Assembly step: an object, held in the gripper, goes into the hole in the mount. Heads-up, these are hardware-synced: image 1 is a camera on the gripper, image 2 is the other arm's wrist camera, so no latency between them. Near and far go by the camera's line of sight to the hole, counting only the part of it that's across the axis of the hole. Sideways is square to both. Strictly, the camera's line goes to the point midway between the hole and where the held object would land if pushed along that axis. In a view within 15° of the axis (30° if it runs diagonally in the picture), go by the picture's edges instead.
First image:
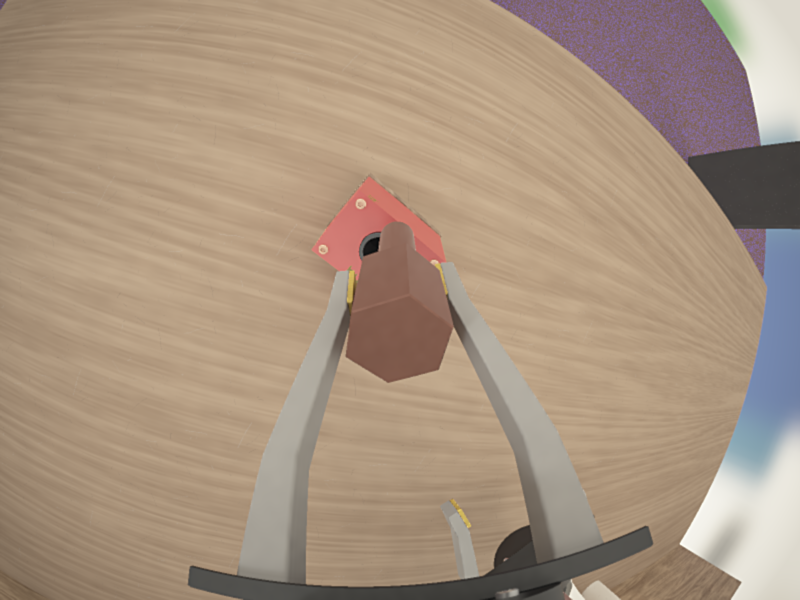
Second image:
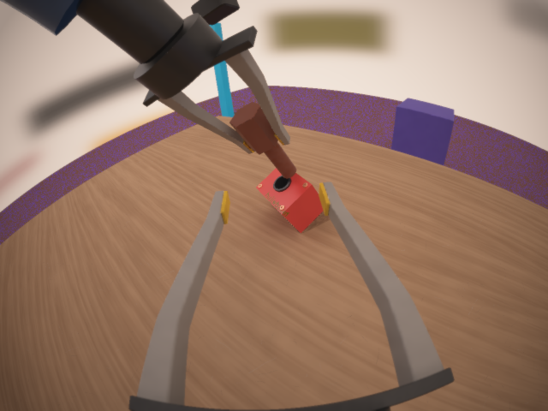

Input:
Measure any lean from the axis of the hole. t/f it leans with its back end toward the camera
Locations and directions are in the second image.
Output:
true

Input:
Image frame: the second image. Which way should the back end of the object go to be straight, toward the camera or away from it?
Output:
Away from the camera, by 2°.

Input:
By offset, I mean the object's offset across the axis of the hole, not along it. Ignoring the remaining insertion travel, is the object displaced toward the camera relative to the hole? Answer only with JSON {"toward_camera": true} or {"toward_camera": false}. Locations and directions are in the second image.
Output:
{"toward_camera": false}

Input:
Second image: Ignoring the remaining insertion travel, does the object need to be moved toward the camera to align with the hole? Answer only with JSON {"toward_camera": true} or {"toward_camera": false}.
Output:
{"toward_camera": true}

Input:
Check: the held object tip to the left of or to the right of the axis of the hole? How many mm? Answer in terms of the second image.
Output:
Right, 15.2 mm

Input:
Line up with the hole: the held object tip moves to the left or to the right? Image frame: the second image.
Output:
Left
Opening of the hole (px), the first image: (379, 252)
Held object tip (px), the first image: (397, 237)
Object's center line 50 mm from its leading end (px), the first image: (397, 278)
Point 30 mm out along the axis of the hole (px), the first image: (374, 274)
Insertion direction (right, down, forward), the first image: [0.02, -0.48, 0.88]
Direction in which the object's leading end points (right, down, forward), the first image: [-0.01, -0.50, 0.87]
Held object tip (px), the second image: (289, 171)
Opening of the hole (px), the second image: (281, 182)
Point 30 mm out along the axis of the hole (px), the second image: (268, 166)
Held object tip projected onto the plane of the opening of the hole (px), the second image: (290, 173)
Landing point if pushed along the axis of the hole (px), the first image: (397, 235)

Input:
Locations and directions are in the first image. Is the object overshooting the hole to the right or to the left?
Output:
right

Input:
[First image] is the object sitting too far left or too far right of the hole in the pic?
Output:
too far right
